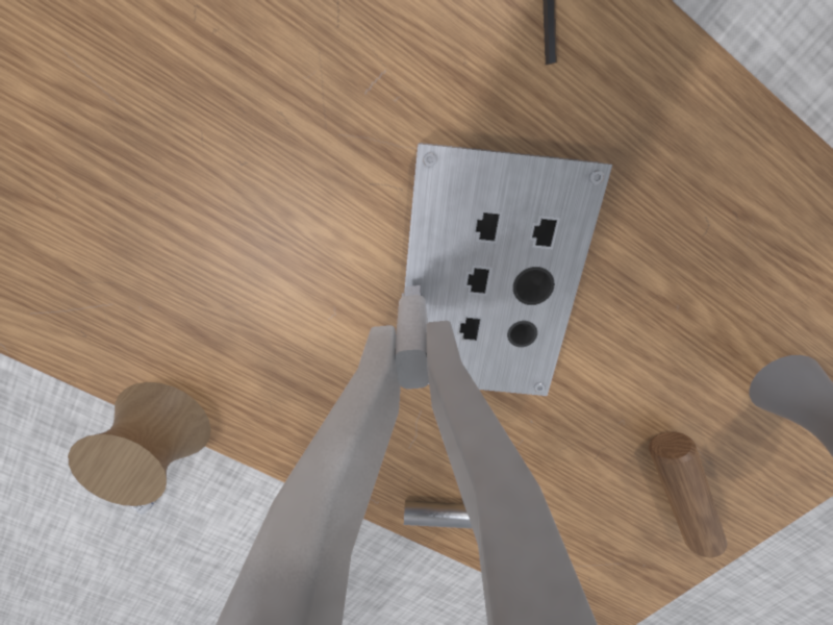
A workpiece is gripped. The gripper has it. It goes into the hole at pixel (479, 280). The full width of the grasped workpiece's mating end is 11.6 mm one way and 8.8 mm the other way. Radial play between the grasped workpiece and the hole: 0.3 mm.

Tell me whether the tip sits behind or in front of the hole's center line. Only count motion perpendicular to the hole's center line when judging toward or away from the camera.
behind

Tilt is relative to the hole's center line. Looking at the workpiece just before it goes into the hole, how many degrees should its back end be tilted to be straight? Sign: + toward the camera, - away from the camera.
+6°

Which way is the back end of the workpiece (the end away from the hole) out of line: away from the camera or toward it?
Away from the camera

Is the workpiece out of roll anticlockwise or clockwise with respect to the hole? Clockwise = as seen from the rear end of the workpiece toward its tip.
anticlockwise

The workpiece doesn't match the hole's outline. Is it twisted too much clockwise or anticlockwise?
anticlockwise
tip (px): (414, 296)
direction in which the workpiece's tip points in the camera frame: [0.01, -0.51, 0.86]
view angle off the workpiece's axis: 29°
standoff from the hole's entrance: 4.7 mm
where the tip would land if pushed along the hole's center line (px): (414, 293)
